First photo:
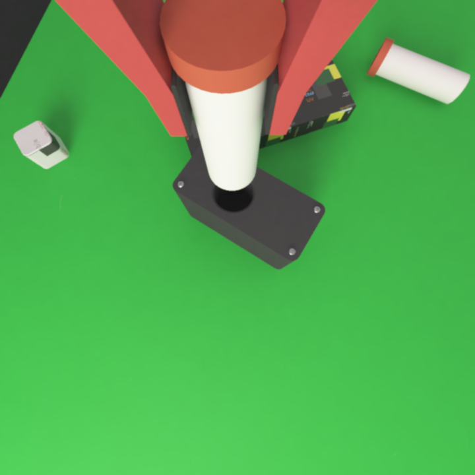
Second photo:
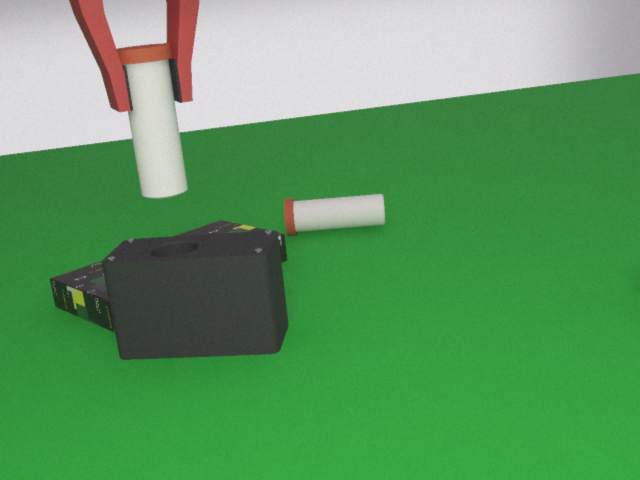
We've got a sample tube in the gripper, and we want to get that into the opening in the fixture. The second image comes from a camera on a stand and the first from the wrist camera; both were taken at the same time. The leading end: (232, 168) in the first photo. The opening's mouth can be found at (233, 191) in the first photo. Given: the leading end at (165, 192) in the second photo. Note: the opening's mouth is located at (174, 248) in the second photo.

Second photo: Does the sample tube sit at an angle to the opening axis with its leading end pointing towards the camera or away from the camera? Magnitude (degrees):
0°
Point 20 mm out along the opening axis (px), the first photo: (232, 178)
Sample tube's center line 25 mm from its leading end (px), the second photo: (158, 148)
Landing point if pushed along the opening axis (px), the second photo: (174, 248)
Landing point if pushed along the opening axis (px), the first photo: (233, 191)
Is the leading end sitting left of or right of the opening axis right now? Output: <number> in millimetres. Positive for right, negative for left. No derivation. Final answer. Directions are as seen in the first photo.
0.0
